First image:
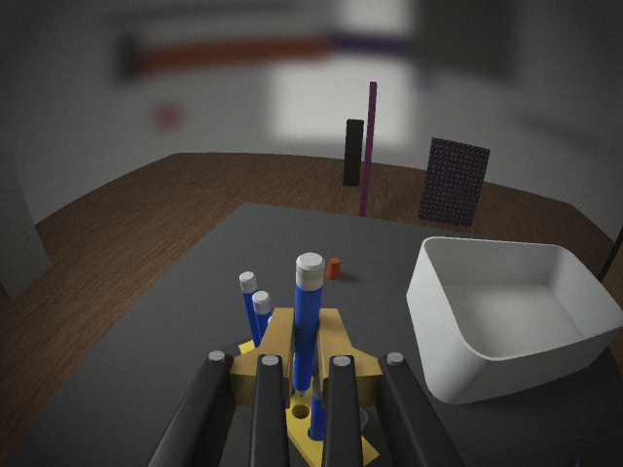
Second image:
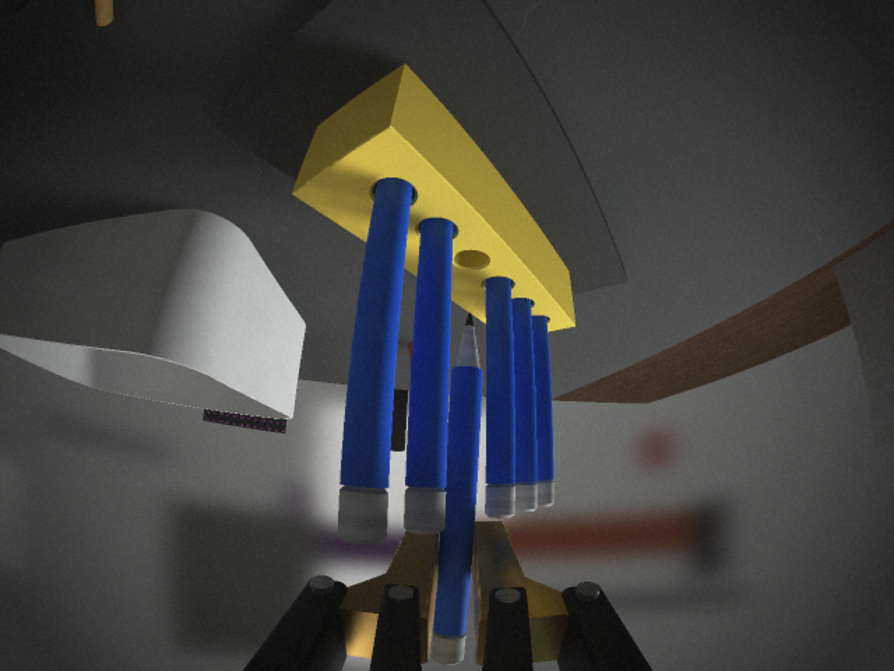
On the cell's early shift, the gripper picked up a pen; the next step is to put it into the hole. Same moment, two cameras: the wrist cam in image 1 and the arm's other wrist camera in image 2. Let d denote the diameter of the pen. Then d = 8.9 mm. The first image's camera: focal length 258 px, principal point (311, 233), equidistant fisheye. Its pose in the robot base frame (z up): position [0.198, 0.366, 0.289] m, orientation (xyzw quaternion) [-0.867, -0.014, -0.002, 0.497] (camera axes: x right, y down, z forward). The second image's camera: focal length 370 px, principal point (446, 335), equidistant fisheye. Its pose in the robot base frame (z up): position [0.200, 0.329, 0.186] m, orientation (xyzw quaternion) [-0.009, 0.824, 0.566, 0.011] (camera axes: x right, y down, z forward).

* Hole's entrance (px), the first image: (301, 411)
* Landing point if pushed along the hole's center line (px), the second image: (470, 267)
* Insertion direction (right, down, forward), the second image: [0.03, -0.93, 0.36]
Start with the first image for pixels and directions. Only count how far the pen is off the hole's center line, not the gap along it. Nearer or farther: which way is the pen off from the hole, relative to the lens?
Farther
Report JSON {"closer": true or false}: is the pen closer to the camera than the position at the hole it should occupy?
{"closer": false}
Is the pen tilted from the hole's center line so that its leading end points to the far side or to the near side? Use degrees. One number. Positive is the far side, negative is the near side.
0
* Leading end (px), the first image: (301, 396)
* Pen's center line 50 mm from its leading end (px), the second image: (460, 484)
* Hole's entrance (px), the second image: (471, 260)
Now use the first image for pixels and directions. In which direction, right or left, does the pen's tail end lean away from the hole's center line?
Right
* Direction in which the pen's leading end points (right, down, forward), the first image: [-0.06, 0.86, 0.51]
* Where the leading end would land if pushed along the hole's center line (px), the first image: (301, 405)
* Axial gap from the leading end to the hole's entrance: 16.1 mm
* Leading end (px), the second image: (470, 313)
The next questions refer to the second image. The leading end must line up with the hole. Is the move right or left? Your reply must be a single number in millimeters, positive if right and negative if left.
0.3
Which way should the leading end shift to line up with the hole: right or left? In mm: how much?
Right, 0.3 mm
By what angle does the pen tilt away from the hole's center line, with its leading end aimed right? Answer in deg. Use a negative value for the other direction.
2
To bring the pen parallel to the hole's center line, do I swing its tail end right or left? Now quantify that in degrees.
Right, 2°
